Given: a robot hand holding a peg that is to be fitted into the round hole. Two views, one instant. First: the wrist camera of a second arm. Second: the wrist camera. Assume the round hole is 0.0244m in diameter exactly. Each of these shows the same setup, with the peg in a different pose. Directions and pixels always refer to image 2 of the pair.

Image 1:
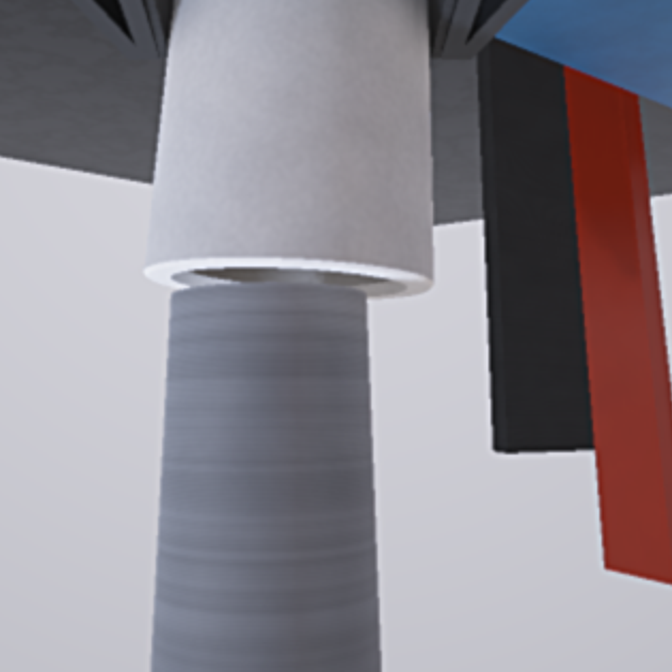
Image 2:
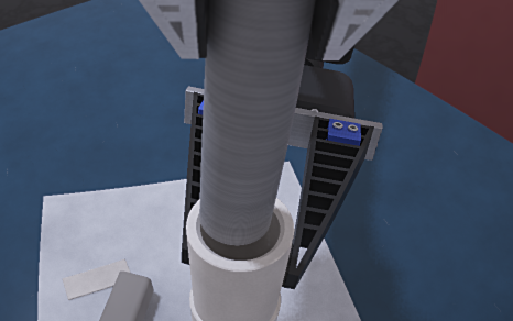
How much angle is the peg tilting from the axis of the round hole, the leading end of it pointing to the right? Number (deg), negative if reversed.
-3
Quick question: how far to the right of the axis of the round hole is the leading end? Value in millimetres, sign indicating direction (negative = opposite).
-1.7
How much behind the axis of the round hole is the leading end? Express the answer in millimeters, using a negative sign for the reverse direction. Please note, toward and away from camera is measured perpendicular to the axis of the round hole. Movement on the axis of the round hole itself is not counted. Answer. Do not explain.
2.2
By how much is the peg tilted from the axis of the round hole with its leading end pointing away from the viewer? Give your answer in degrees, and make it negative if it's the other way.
0
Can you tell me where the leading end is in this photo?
(235, 216)
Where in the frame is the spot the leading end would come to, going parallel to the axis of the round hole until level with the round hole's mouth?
(235, 218)

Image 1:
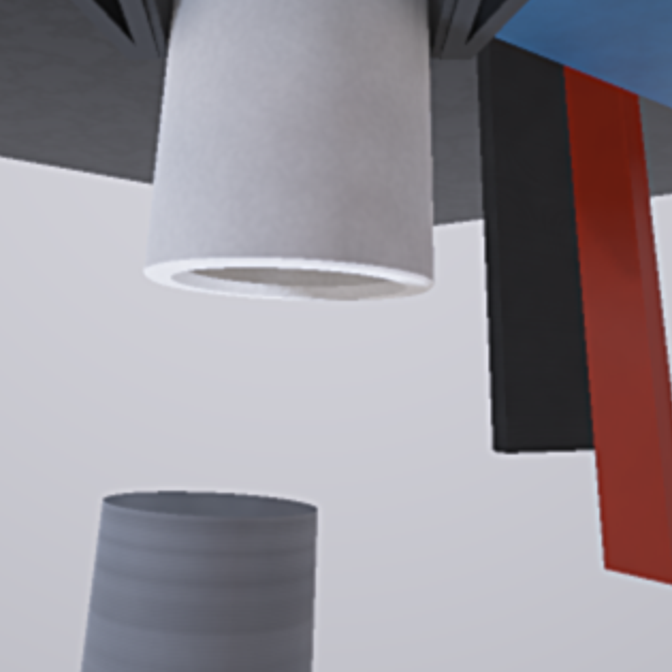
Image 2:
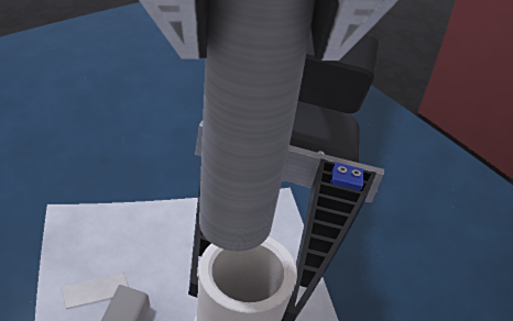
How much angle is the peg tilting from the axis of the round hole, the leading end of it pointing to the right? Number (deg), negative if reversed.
0
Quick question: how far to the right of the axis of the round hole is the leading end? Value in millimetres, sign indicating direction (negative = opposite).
-6.6
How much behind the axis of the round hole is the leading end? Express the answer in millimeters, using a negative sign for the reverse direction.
2.6
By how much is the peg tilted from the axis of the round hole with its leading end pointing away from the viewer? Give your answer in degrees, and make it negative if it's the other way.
-1
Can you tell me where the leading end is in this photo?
(235, 222)
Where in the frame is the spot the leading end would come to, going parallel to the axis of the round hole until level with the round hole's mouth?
(230, 260)

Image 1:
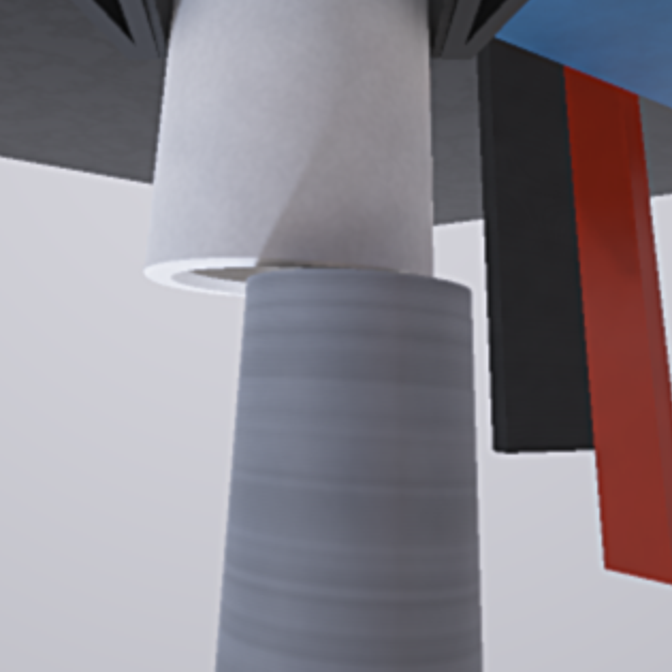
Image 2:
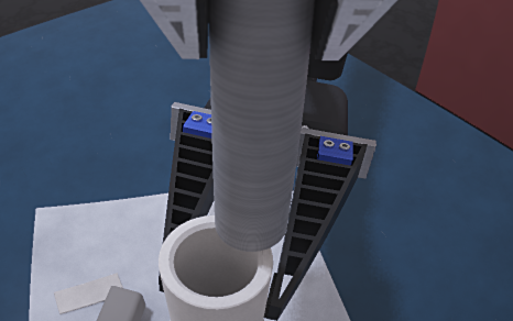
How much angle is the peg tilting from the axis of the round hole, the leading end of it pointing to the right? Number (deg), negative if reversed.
1
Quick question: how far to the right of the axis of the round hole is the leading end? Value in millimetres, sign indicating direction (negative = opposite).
9.9
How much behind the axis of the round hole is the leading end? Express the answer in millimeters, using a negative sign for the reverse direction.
12.3
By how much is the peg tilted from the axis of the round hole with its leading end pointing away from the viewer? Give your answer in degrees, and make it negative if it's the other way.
-1
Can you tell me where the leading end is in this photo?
(251, 222)
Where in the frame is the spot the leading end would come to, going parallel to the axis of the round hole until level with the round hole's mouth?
(250, 225)

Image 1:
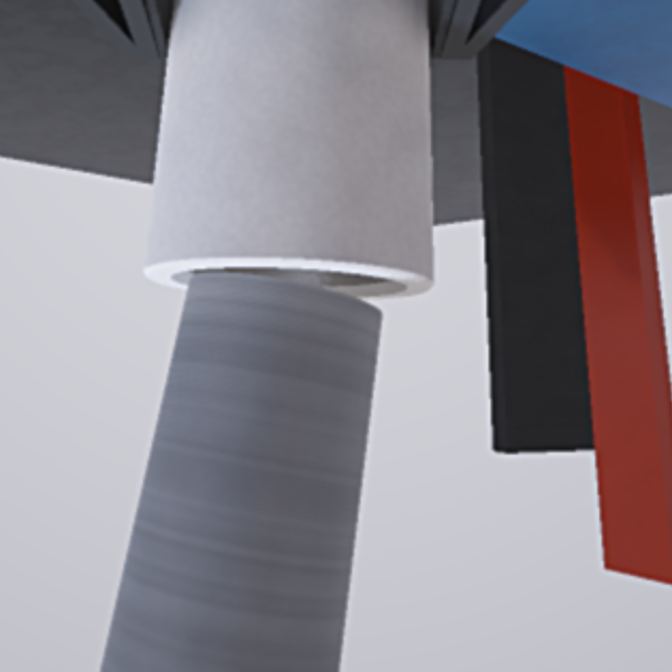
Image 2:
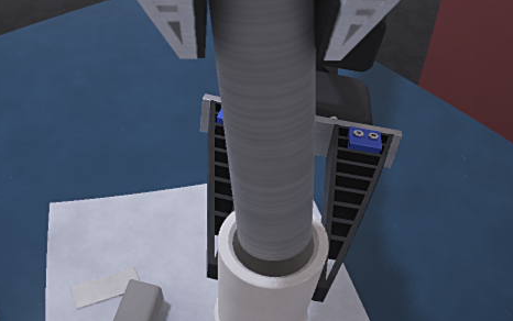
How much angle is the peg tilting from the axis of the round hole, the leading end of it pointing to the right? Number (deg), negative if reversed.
7
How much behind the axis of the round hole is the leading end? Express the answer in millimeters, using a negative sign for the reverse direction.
1.9
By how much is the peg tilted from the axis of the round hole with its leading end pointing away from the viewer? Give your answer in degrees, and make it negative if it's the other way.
-4
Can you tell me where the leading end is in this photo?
(274, 231)
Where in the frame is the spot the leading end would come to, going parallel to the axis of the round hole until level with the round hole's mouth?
(274, 234)

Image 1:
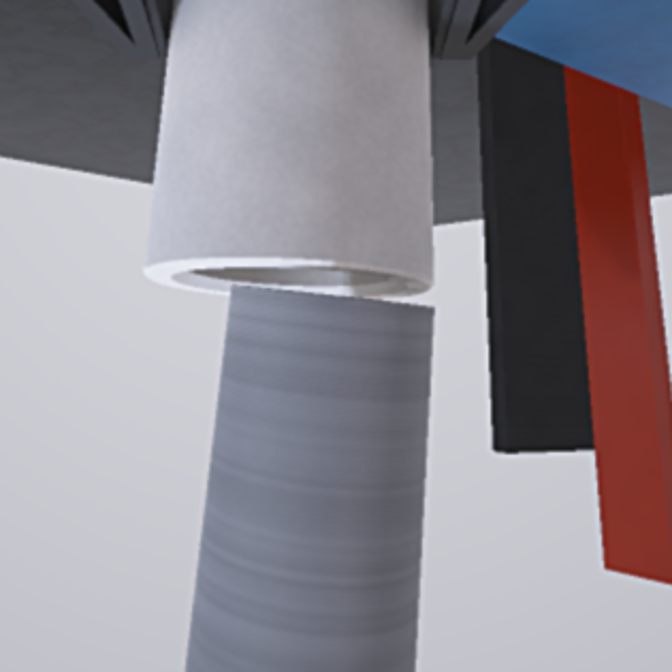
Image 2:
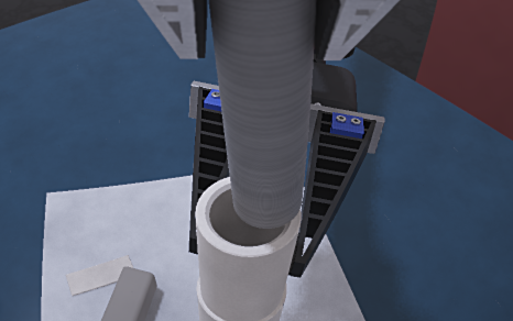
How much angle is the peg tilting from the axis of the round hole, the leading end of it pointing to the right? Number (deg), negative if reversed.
4
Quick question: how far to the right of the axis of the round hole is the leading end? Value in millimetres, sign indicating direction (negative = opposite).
5.4
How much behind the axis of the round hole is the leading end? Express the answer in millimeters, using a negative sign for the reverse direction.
4.8
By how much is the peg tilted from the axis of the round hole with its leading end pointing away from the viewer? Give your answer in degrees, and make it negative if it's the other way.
6
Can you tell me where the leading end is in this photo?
(267, 198)
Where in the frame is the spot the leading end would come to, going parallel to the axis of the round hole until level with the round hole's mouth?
(267, 202)
